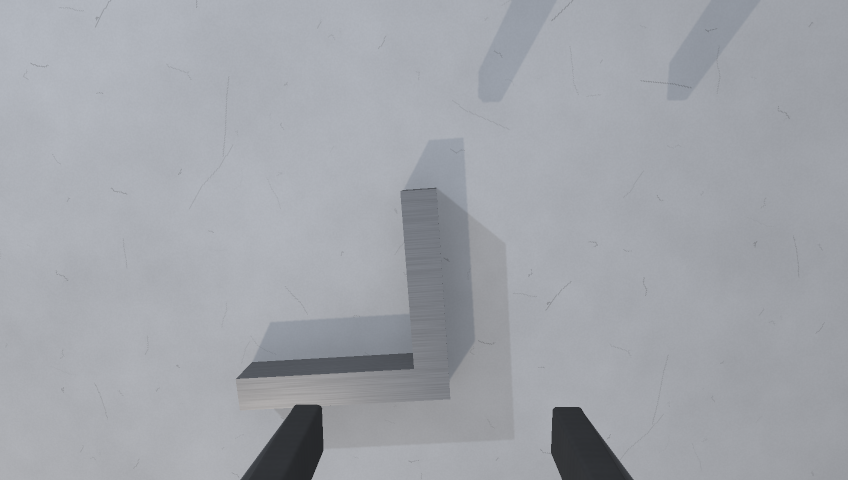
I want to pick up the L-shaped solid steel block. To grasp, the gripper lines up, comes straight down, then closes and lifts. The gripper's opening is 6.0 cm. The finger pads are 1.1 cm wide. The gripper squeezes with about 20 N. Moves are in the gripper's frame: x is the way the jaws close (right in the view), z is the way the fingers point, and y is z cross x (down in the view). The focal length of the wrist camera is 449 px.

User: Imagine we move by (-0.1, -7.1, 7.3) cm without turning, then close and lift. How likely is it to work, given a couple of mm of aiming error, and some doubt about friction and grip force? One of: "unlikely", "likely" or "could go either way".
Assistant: unlikely

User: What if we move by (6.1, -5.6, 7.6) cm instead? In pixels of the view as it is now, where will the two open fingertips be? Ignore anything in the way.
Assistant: (510, 201) and (658, 200)
